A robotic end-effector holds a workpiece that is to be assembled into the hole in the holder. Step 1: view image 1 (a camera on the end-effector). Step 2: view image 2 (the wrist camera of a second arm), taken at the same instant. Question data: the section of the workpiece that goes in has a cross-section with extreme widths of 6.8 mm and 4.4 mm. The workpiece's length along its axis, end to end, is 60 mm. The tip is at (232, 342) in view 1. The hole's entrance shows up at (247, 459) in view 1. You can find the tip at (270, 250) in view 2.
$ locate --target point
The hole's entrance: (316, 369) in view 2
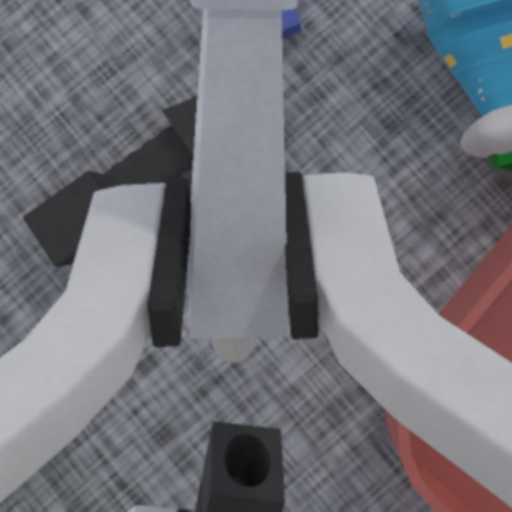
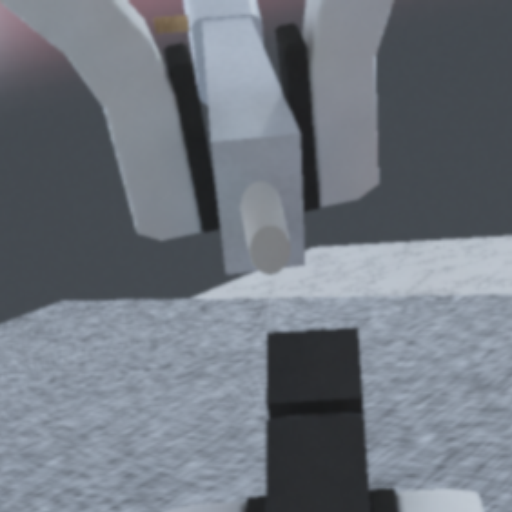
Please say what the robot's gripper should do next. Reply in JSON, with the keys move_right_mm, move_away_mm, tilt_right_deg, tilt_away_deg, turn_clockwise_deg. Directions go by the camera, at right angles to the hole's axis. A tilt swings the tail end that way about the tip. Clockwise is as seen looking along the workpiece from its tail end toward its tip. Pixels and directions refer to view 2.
{"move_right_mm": 4.4, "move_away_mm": -0.2, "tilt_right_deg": 8, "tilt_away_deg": -3, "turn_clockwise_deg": 3}

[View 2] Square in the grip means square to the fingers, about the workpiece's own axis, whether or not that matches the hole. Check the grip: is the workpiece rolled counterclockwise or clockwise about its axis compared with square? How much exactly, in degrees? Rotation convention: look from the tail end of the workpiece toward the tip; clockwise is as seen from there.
Counterclockwise, 3°
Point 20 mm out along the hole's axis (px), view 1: (280, 319)
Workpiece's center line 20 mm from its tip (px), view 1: (236, 169)
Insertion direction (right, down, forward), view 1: [-0.18, 0.88, 0.44]
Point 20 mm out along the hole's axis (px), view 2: (312, 226)
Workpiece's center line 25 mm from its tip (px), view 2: (241, 115)
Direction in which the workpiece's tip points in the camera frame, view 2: [0.20, 0.75, -0.63]
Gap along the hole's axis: 16.4 mm
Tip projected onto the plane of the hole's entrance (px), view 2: (269, 370)
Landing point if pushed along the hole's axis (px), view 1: (208, 456)

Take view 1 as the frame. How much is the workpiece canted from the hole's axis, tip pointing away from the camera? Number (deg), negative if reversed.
-1
